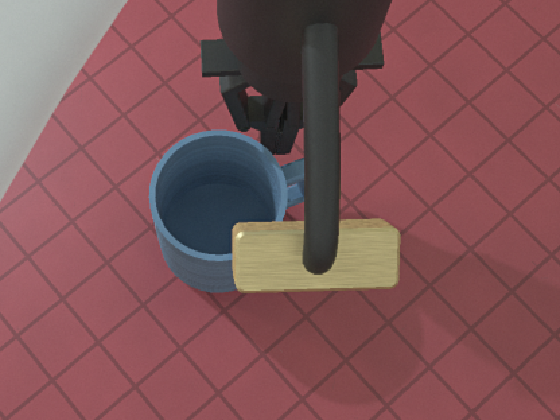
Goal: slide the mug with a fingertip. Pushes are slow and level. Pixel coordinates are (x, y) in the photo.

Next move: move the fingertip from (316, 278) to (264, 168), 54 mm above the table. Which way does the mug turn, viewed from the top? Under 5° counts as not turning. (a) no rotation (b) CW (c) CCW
c
